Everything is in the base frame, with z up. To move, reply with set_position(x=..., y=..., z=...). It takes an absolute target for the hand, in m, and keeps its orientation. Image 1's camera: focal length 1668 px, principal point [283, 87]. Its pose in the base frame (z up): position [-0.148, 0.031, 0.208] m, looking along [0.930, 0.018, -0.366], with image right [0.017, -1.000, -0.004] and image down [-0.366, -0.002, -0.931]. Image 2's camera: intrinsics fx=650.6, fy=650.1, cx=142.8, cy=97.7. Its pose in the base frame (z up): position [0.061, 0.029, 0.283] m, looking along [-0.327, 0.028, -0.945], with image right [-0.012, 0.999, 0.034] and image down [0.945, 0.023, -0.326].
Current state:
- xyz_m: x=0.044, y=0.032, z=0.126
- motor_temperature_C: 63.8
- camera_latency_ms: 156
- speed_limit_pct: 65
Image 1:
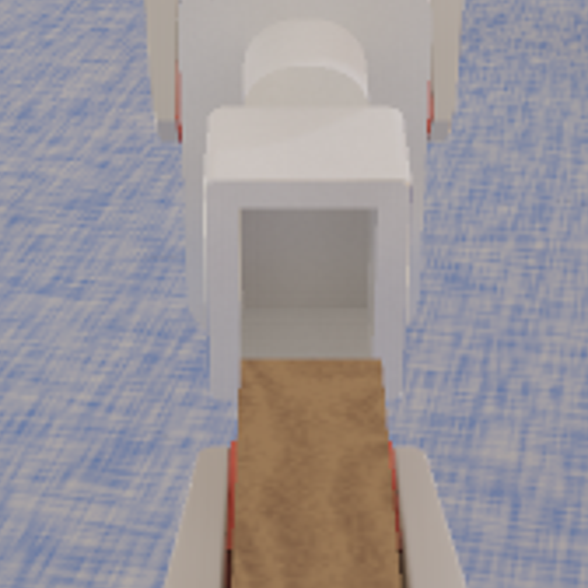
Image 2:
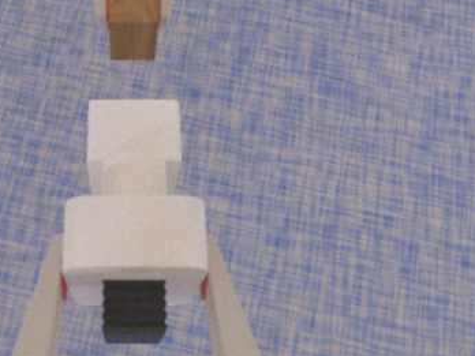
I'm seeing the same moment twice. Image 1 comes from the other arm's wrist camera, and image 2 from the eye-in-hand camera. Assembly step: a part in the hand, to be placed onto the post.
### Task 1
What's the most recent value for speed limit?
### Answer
65%
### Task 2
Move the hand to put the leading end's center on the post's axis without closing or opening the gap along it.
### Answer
set_position(x=0.044, y=0.032, z=0.126)
